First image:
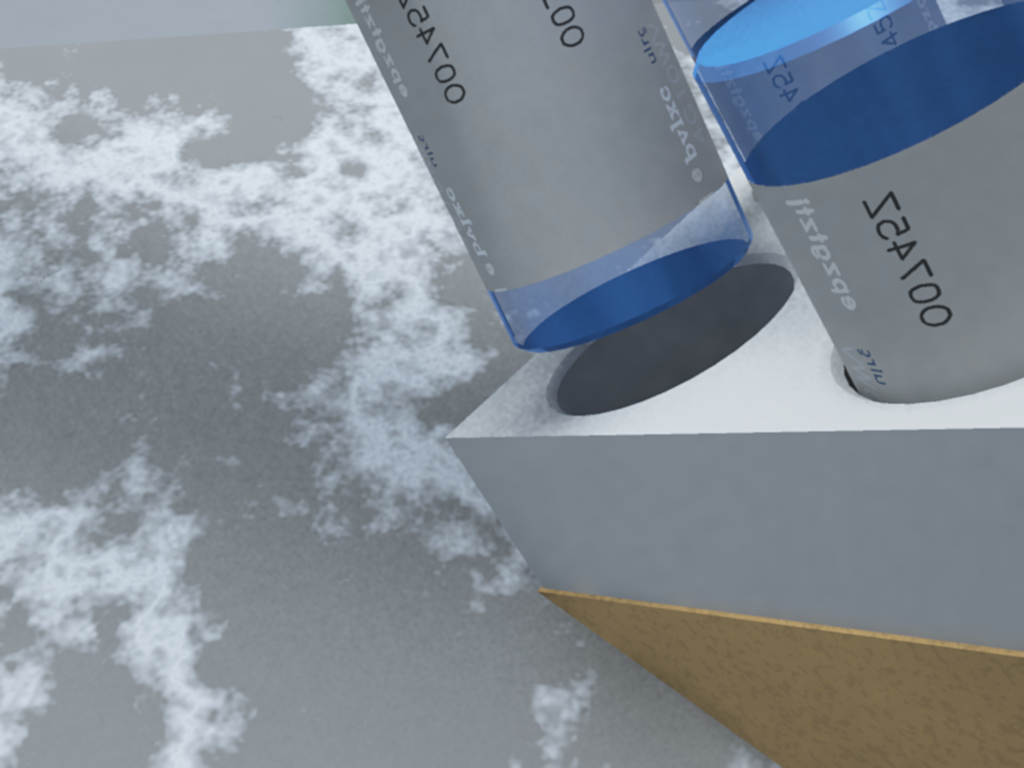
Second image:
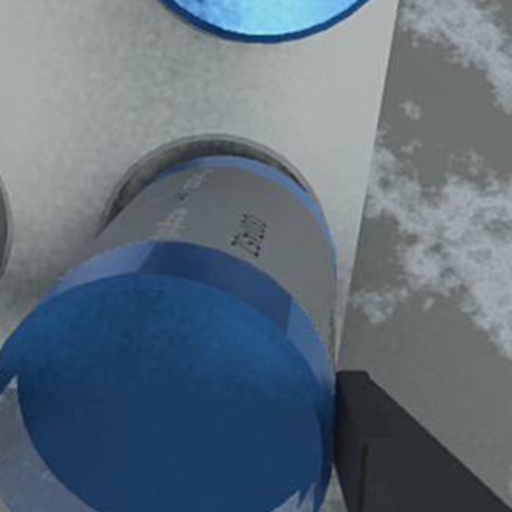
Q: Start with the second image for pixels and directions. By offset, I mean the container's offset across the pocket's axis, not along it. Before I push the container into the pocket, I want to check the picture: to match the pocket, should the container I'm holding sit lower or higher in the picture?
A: higher

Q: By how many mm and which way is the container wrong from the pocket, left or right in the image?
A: 3 mm right

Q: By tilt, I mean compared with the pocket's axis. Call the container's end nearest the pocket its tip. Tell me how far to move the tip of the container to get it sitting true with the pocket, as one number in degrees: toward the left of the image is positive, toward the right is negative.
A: 8°

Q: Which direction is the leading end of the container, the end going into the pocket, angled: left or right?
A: right

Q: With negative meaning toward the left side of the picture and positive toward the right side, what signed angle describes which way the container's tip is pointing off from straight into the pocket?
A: +8°
